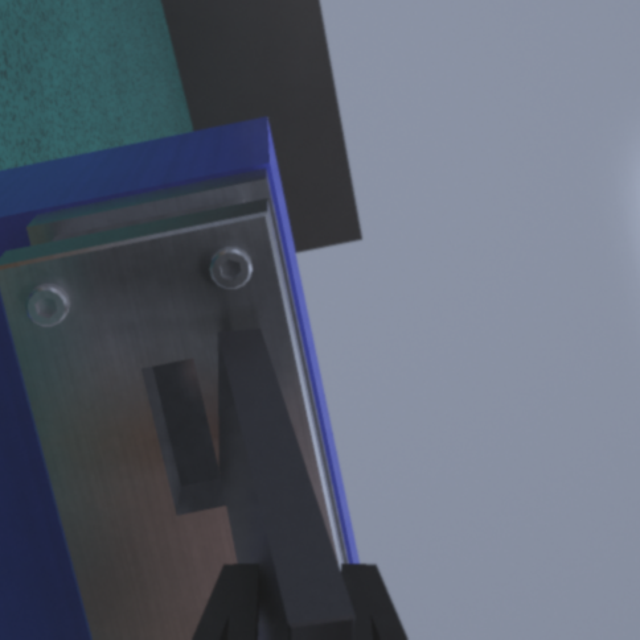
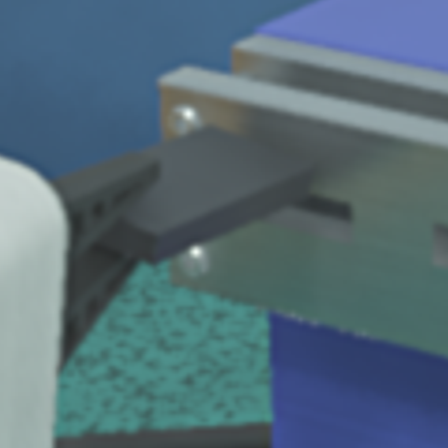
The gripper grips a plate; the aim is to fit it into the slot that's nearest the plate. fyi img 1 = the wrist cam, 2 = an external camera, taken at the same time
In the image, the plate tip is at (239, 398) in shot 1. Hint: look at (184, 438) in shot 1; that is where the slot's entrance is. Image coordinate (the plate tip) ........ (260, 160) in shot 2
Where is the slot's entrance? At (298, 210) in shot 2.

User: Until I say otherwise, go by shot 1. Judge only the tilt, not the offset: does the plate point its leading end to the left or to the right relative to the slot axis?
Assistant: Left

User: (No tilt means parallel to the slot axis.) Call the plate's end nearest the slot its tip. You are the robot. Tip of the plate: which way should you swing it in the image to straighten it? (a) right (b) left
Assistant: a

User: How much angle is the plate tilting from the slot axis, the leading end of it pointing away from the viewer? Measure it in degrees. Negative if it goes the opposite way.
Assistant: -6.1

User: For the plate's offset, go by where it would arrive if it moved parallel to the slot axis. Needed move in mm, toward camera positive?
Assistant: -6.8 mm

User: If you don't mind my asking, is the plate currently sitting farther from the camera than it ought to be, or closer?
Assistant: closer

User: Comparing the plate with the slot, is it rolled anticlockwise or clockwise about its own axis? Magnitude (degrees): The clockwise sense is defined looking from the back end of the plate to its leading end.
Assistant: 11.2° clockwise

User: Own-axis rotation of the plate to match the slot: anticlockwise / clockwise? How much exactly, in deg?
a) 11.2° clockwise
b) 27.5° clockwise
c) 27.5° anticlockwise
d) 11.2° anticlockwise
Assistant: d
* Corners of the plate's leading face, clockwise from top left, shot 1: (217, 331), (260, 327), (259, 463), (218, 467)
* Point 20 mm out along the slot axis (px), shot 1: (170, 533)
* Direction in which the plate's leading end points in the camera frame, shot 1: [-0.19, -0.29, 0.94]
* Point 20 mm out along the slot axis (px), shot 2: (212, 254)
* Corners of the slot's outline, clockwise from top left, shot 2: (244, 177), (351, 203), (352, 244), (246, 218)
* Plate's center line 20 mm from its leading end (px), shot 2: (190, 189)
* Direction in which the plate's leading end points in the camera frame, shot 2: [0.48, -0.29, 0.83]
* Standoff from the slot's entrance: 2.5 mm
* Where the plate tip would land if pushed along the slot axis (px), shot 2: (270, 154)
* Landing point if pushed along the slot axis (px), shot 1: (239, 389)
